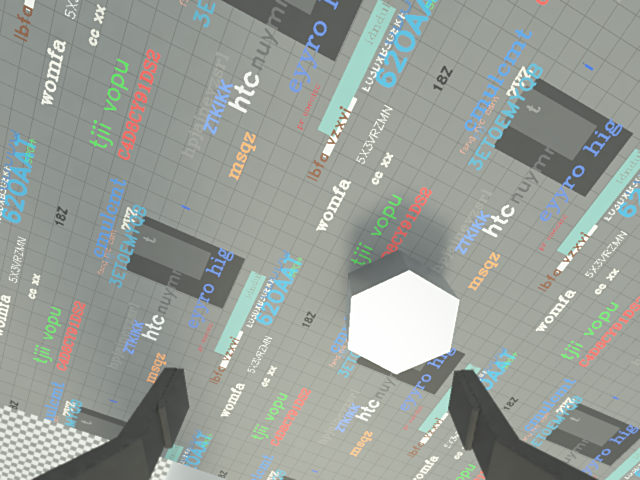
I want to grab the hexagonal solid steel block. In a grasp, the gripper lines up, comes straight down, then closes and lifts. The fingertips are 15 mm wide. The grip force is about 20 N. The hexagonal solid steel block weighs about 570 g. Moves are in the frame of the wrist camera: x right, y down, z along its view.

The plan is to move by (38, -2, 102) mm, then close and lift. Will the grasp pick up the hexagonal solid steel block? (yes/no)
yes

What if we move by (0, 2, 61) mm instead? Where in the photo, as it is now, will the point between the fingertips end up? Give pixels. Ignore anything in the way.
(319, 340)

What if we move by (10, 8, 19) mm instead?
(348, 388)

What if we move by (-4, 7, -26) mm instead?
(299, 462)

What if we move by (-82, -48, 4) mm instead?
(55, 227)
